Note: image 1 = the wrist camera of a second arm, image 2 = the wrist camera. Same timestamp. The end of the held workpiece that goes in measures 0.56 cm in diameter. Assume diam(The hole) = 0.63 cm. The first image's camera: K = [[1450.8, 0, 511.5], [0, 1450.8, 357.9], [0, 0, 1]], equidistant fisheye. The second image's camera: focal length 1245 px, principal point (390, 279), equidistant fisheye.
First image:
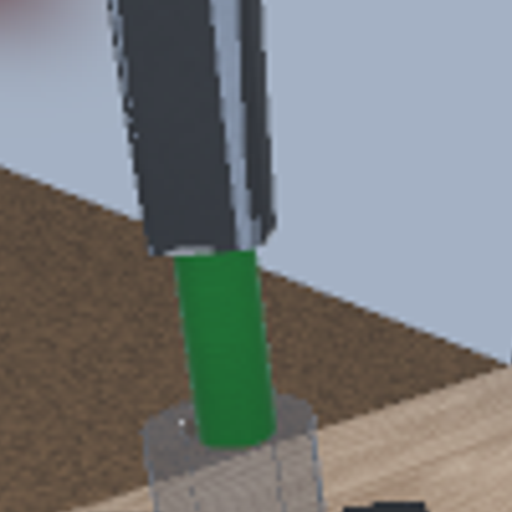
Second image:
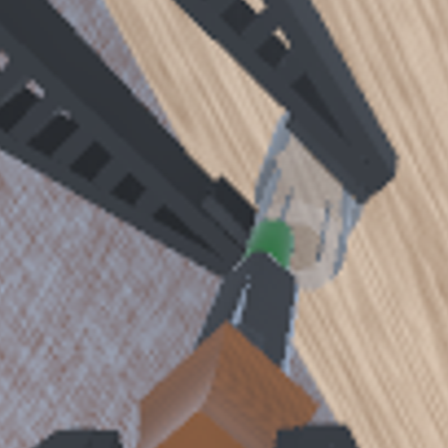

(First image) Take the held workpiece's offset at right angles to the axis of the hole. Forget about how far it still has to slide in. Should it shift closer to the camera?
No
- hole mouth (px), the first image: (227, 421)
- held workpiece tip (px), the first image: (238, 434)
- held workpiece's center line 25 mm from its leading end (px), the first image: (193, 68)
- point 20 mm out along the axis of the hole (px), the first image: (191, 140)
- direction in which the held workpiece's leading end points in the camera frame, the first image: [0.06, 0.95, 0.32]
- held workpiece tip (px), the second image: (273, 238)
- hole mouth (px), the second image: (297, 247)
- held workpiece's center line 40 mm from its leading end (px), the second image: (226, 408)
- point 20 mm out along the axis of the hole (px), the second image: (280, 322)
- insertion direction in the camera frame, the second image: [0.03, -0.44, 0.90]
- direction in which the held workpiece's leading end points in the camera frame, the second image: [0.03, -0.44, 0.90]
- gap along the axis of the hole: 0.1 mm
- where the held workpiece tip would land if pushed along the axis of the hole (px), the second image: (273, 237)
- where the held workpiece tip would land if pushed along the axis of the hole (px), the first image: (238, 436)
